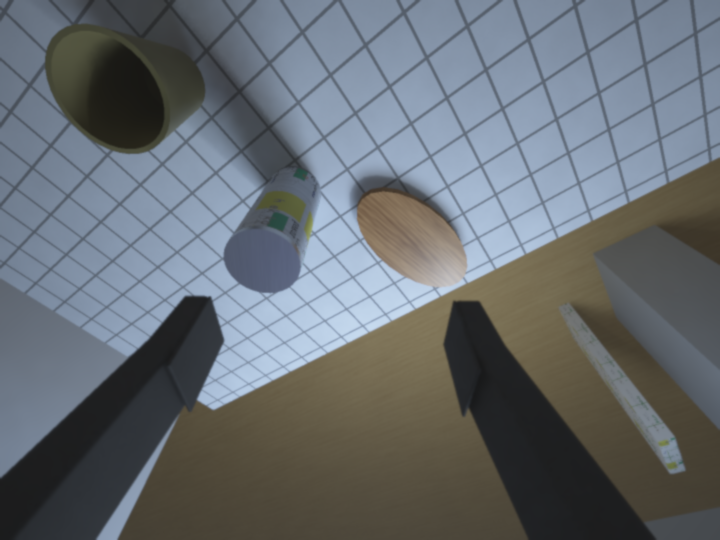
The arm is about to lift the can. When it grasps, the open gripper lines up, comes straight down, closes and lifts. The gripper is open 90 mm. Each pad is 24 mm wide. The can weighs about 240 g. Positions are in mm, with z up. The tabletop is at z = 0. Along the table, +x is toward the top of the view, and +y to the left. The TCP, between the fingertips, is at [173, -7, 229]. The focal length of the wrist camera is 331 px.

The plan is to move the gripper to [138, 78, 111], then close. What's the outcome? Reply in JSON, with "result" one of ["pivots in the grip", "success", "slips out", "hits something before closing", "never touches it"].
{"result": "hits something before closing"}
